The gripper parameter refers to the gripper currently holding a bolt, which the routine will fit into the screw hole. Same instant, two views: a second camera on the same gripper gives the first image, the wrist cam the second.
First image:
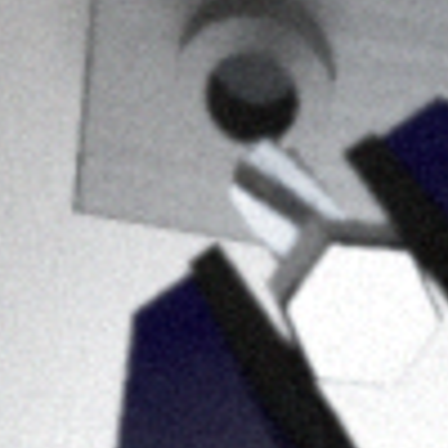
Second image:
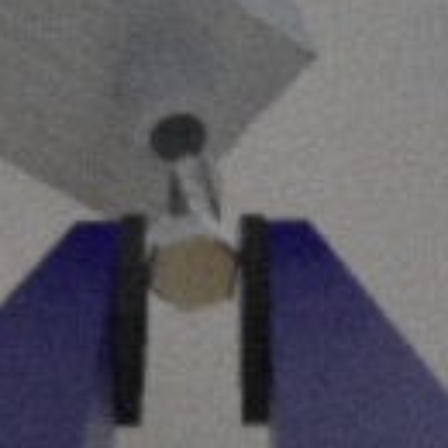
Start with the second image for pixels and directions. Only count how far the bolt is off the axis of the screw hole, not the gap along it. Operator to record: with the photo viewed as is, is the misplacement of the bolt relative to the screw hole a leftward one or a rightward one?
Rightward

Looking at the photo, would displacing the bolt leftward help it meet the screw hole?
Yes

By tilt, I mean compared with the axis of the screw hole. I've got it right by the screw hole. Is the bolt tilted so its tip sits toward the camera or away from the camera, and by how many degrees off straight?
Tip away from the camera, 14°

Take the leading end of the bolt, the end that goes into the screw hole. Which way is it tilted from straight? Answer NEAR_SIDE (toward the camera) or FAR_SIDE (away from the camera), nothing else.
FAR_SIDE

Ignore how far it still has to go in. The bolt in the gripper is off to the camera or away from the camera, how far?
To the camera, 3 mm.

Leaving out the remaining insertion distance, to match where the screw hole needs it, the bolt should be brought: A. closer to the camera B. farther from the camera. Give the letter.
B
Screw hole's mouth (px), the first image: [251, 99]
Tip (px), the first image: [270, 179]
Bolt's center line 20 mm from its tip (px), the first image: [362, 314]
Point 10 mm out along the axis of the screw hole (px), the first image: [246, 138]
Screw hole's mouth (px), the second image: [178, 137]
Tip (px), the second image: [196, 176]
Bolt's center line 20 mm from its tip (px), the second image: [192, 272]
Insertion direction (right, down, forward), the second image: [-0.17, -0.52, 0.84]
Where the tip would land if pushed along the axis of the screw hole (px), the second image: [179, 115]
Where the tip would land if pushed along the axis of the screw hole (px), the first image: [274, 136]
